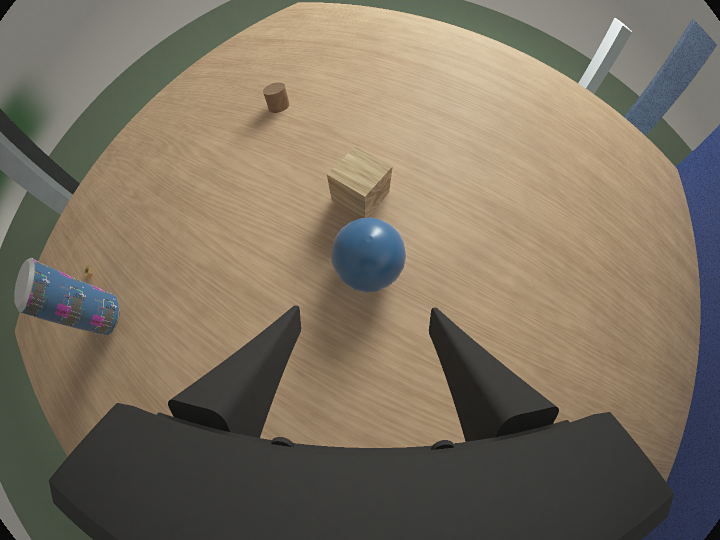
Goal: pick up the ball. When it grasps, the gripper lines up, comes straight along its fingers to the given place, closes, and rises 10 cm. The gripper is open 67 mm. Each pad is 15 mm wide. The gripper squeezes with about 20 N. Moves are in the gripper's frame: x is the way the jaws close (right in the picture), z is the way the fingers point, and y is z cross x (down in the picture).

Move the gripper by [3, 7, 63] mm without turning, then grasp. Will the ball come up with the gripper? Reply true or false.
false
